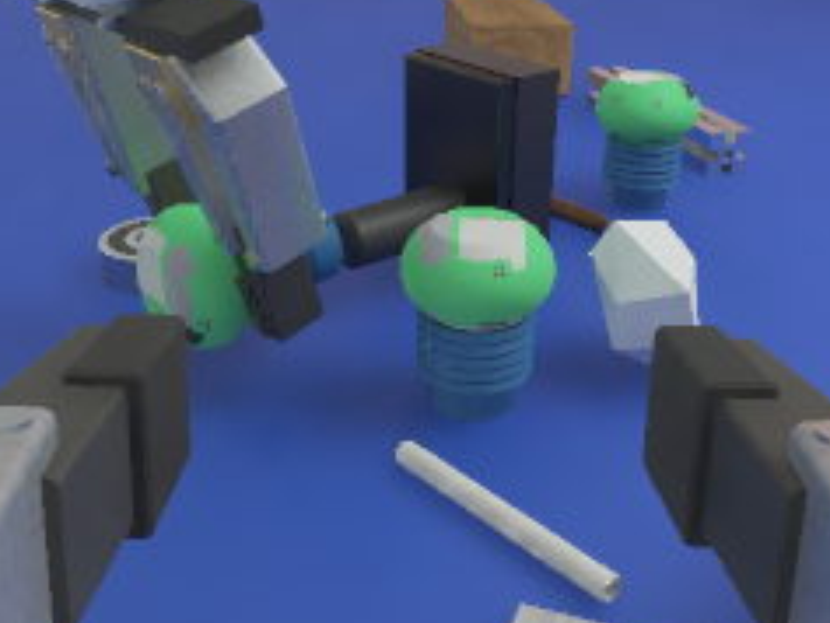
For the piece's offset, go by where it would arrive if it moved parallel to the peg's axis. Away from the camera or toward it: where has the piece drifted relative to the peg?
Toward it
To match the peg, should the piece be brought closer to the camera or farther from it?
Farther
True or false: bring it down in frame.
True
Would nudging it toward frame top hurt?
Yes
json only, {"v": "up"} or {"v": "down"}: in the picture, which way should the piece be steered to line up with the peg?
{"v": "down"}
